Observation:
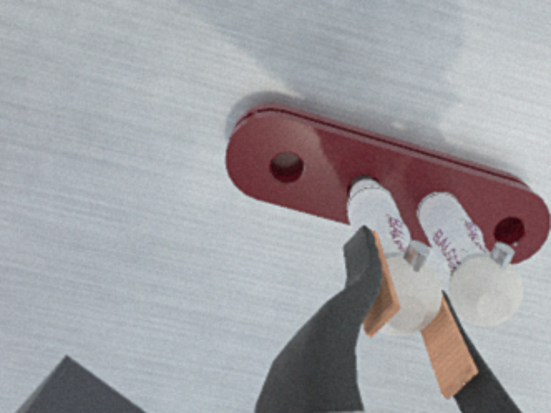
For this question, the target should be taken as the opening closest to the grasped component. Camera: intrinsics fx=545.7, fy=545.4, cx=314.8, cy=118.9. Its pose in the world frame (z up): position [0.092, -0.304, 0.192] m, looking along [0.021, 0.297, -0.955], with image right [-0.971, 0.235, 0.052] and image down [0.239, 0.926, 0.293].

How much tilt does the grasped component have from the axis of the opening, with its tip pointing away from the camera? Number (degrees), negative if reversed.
0
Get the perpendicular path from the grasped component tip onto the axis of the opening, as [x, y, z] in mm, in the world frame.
[0.2, 0.8, 0.0]
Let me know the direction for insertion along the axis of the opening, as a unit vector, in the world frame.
[0.00, 0.00, -1.00]
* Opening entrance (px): [364, 190]
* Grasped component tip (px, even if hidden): [366, 194]
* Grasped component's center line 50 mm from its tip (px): [393, 276]
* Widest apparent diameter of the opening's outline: 33 px
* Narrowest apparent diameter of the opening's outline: 29 px
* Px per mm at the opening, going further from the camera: 2.6
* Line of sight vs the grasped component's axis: 26°
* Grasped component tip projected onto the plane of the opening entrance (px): [364, 188]
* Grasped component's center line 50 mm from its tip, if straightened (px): [393, 276]
